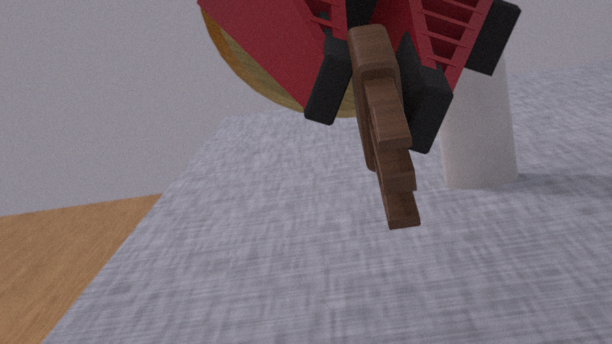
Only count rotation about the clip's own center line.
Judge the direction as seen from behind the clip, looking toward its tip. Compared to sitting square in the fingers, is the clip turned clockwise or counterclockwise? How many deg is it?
Clockwise, 27°
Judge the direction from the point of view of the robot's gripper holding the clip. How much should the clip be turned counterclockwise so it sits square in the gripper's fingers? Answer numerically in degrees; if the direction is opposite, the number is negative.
27
